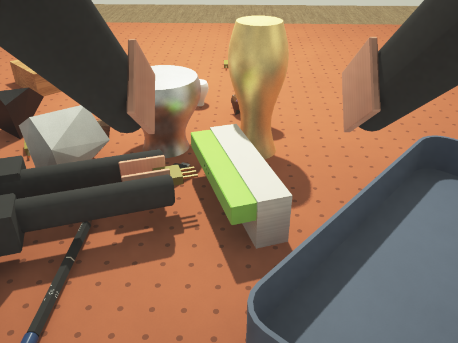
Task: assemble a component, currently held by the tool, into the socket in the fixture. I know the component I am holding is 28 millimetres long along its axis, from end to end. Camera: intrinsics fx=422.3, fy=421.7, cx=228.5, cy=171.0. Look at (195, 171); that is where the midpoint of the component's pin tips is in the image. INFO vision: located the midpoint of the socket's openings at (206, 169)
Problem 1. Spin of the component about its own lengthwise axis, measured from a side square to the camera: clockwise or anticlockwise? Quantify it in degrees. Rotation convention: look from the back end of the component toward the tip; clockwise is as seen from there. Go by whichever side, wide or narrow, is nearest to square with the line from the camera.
Can't tell exactly from this view: probably between 53° clockwise and 25° clockwise. I'd look again from closer, or from another side.

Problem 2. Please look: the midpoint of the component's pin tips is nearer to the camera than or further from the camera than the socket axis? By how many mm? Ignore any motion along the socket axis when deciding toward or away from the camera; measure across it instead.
Unclear from this view: somewhere between 4.0 mm nearer and 10.0 mm further. A closer look or another angle would help.

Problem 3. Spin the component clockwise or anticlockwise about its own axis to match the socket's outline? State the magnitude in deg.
Hard to tell from this view: probably between 22° clockwise and 6° anticlockwise. I'd look again from closer, or from another side.
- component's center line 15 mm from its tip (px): (174, 175)
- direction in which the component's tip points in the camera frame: [0.95, -0.16, 0.26]
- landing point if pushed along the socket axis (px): (206, 169)
